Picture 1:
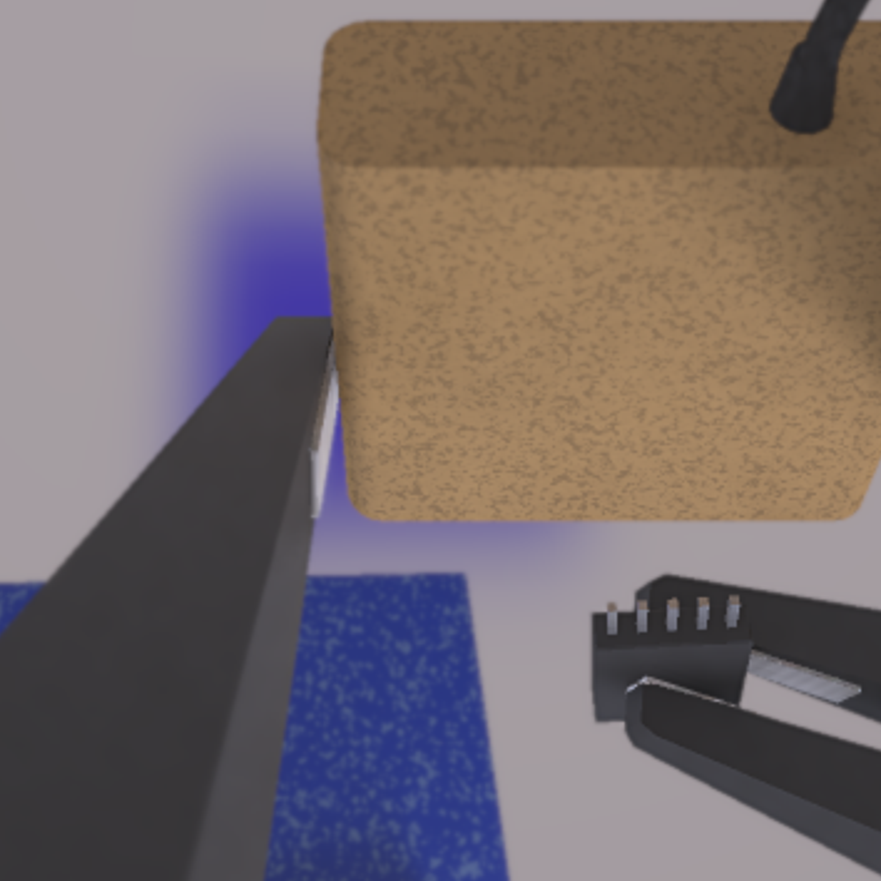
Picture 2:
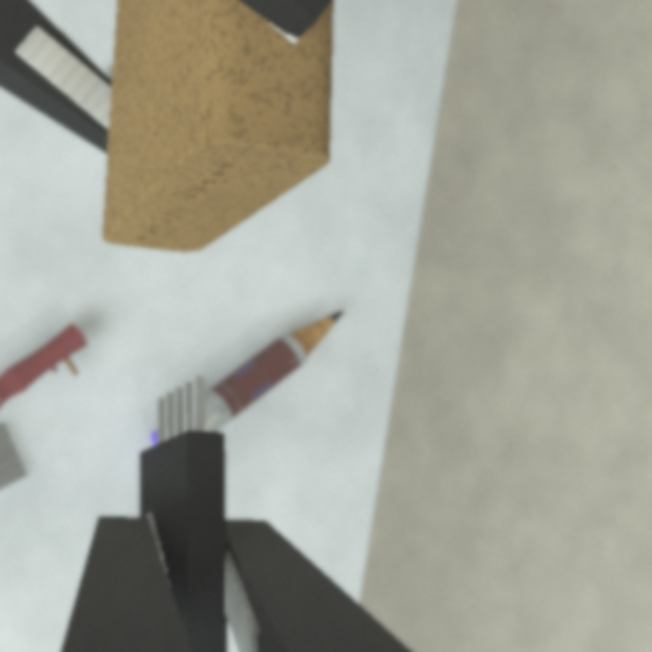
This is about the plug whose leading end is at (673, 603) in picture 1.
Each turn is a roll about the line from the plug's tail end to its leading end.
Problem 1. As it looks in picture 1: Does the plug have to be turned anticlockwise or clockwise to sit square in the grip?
clockwise

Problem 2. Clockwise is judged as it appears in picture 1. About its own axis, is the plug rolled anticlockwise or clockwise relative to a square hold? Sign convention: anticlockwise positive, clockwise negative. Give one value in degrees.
11
